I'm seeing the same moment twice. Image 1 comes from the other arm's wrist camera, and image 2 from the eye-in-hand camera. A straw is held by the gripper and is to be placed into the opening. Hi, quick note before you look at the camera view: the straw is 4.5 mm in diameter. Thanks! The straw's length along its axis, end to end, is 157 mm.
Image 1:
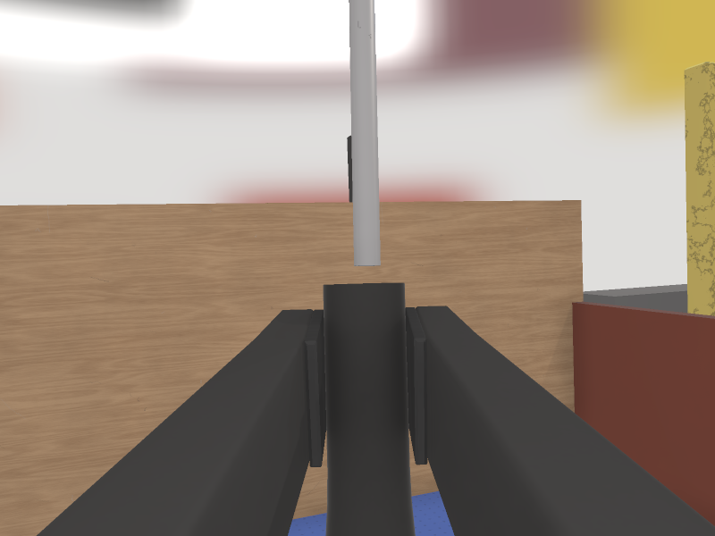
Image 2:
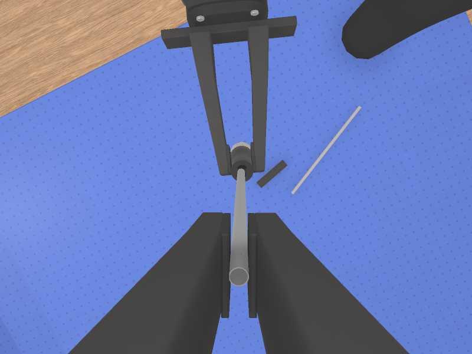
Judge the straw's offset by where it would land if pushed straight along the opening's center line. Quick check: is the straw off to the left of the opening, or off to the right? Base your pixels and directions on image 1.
It's off to the right.
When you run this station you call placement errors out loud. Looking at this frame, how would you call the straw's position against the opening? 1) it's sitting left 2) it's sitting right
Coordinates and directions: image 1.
2
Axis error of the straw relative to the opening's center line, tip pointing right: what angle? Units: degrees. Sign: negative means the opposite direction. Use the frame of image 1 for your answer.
0
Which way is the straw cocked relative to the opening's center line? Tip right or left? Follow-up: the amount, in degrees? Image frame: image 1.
0 deg
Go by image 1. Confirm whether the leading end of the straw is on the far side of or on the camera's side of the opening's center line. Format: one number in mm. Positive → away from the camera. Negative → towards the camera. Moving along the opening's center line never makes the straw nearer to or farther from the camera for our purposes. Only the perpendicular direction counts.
0
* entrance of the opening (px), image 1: [363, 283]
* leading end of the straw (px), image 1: [367, 265]
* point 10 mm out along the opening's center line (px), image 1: [362, 225]
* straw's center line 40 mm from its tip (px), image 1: [362, 35]
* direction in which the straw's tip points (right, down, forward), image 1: [0.02, 1.00, -0.04]
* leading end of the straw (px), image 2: [241, 172]
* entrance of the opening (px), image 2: [242, 171]
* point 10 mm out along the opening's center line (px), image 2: [242, 173]
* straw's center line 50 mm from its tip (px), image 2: [240, 187]
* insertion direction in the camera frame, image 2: [0.01, -0.16, 0.99]
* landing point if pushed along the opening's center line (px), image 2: [241, 171]
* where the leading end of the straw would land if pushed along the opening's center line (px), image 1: [367, 283]
